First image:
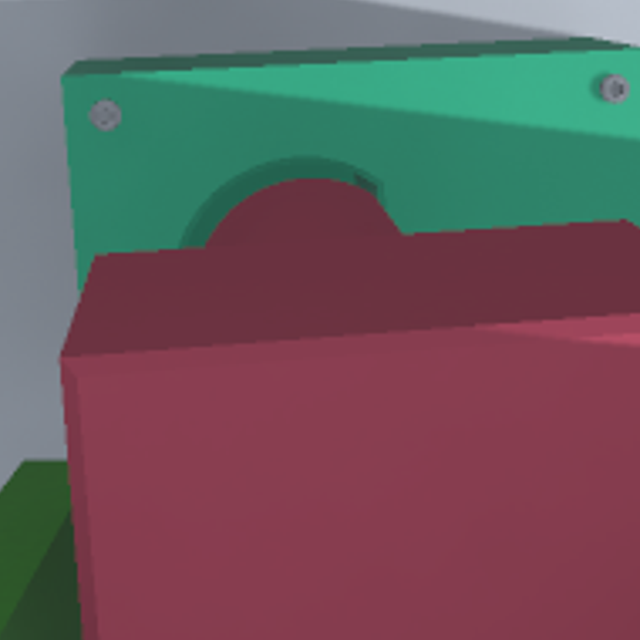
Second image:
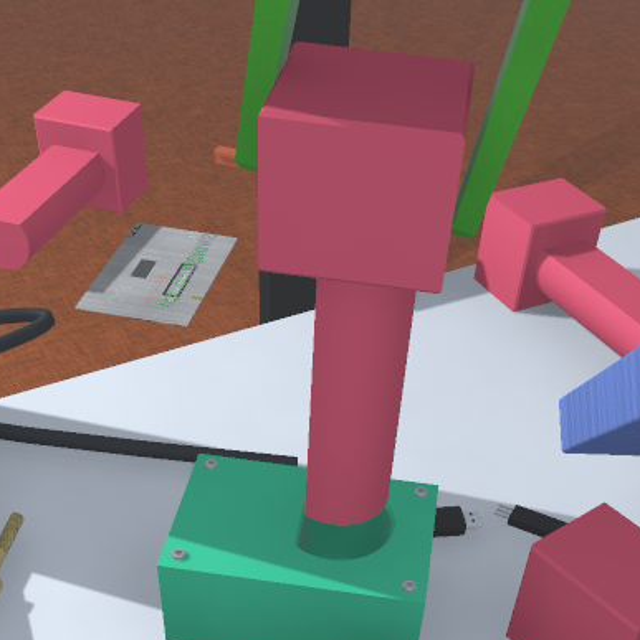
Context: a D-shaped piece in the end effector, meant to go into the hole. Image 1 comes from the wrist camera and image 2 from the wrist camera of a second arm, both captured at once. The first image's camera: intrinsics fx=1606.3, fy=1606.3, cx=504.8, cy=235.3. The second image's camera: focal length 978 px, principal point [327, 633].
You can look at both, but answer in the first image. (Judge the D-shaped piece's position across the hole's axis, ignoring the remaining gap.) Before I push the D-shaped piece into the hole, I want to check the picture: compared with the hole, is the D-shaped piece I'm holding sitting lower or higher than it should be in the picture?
higher

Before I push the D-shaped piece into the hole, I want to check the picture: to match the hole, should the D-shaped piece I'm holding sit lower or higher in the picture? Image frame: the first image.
lower

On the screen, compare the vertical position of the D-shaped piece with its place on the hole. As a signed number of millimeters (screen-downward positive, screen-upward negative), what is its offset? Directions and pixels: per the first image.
-2.0 mm
